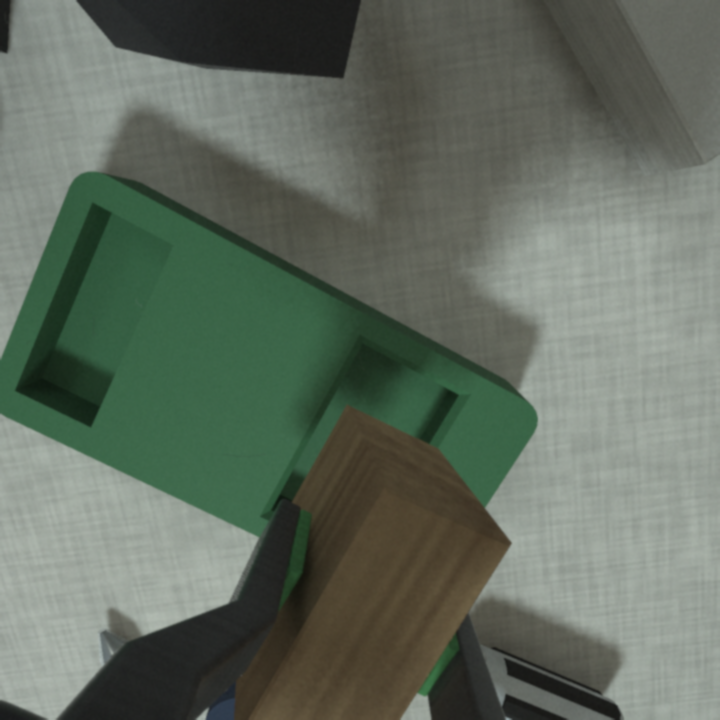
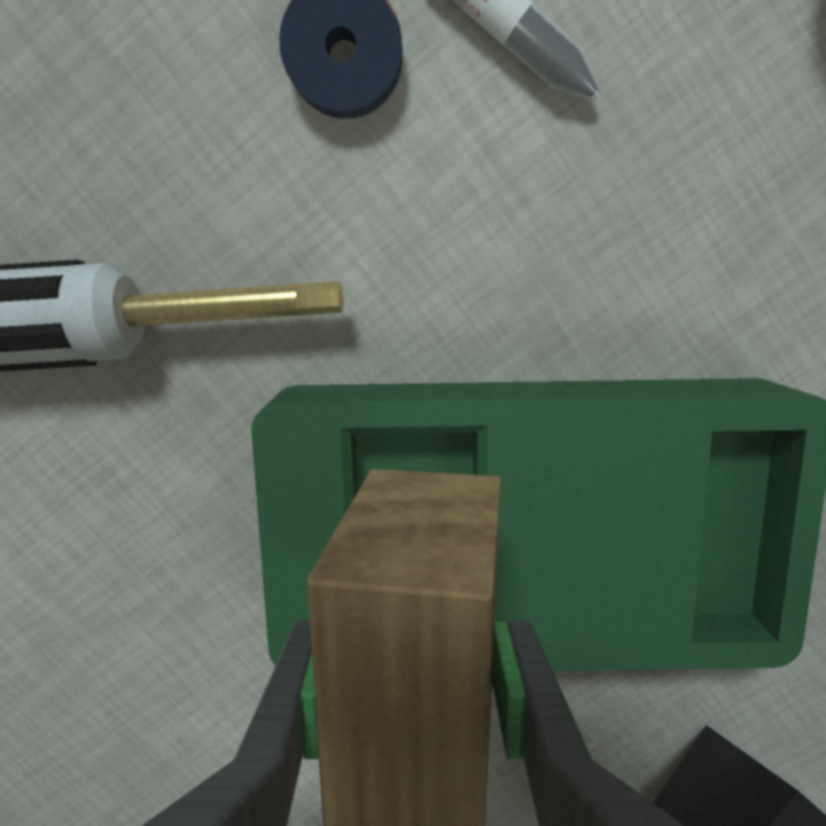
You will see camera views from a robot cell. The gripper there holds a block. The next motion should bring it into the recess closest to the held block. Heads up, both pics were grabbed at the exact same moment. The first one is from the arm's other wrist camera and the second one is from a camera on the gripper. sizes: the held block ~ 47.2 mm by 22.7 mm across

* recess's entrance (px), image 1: (362,457)
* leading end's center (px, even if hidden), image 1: (339,519)
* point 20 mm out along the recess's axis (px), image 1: (362,492)
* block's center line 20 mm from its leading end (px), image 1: (354,577)
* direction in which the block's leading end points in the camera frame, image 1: [-0.17, -0.24, 0.95]
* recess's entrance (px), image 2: (416,545)
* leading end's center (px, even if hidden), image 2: (434,588)
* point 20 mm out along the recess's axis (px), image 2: (416,589)
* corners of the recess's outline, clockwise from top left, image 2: (350,436), (478,434), (476,646), (358,647)
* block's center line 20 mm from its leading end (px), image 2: (418,660)
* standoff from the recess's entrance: 28.1 mm
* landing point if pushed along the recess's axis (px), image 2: (430,527)
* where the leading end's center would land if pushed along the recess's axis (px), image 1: (343,465)

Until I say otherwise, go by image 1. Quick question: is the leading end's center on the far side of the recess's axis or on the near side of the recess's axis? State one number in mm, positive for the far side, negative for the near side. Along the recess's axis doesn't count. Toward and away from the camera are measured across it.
2.5

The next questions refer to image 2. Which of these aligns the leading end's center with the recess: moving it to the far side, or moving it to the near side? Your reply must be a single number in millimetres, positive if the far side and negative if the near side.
4.4

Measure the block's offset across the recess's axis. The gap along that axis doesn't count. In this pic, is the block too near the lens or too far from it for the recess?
Too near
